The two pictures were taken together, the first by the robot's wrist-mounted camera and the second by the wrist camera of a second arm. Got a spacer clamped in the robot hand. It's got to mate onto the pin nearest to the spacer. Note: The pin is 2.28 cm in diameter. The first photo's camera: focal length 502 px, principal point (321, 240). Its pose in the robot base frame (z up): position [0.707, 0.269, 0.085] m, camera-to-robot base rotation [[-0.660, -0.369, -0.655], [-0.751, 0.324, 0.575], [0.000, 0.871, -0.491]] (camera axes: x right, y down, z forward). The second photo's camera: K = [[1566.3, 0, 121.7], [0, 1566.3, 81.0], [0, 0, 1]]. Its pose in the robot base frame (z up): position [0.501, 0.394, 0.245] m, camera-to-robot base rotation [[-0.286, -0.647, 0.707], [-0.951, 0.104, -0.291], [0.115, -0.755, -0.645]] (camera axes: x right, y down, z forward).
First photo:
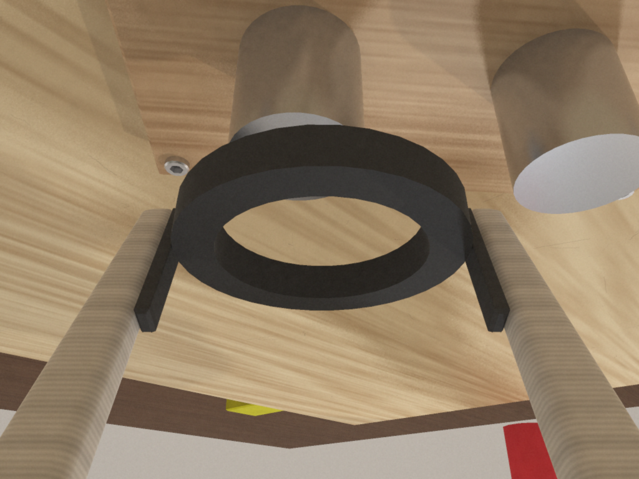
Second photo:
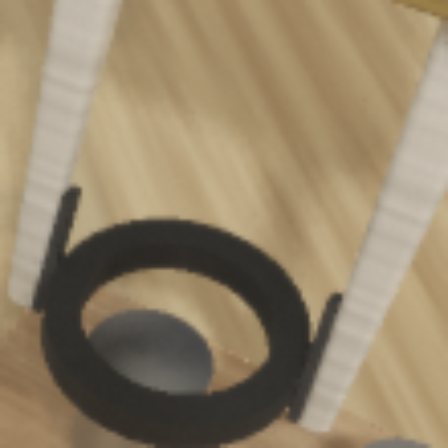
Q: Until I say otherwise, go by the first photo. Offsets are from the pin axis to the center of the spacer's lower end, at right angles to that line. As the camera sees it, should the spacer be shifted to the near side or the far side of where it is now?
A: the near side

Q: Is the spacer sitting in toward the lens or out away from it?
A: out

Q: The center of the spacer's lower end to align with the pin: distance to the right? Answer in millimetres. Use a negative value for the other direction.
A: -4.2

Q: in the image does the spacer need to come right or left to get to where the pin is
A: left

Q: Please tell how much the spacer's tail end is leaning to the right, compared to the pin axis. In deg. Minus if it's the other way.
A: 0
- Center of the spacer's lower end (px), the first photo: (321, 220)
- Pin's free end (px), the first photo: (296, 161)
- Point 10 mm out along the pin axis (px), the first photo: (295, 213)
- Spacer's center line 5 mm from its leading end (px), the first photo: (321, 247)
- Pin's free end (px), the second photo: (149, 358)
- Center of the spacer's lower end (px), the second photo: (172, 340)
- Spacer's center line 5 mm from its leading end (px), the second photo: (177, 321)
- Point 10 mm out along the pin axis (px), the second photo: (156, 320)
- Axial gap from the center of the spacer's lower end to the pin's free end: 9.8 mm
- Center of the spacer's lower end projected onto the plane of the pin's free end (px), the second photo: (165, 377)
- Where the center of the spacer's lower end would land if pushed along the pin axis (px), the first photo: (321, 170)
